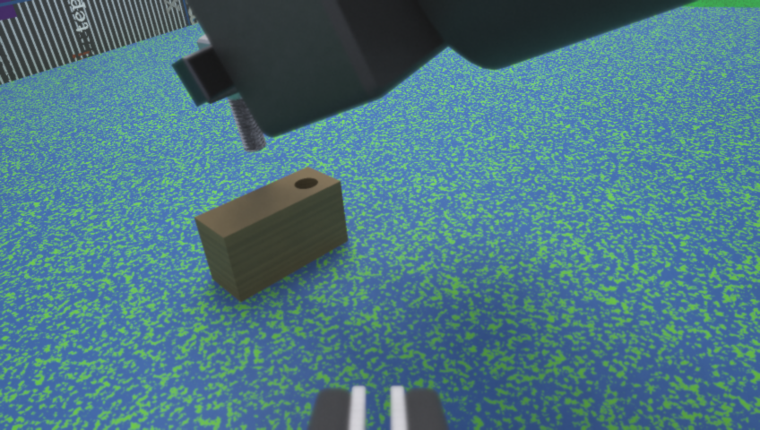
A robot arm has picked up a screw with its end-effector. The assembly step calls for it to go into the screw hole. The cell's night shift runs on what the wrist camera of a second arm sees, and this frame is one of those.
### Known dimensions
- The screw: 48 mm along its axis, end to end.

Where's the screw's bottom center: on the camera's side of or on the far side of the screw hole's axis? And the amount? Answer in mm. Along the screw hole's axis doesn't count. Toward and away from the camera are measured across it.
11.6 mm to the far side
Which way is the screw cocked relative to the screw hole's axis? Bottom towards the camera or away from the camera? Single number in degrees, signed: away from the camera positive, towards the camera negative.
3
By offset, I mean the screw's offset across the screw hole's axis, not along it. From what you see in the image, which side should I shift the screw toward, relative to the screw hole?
The right
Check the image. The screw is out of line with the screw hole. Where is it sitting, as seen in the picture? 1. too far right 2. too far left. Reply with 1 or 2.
2
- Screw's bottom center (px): [255, 147]
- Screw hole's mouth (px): [306, 183]
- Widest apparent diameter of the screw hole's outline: 24 px
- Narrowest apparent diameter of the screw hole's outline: 11 px
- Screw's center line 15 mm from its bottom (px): [245, 114]
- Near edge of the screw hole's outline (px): [307, 188]
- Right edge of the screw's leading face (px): [266, 144]
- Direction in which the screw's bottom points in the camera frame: [0.15, 0.81, 0.56]
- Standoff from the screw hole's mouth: 15.2 mm
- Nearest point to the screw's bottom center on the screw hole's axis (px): [300, 150]
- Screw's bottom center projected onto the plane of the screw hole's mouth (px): [262, 179]
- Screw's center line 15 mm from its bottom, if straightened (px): [248, 113]
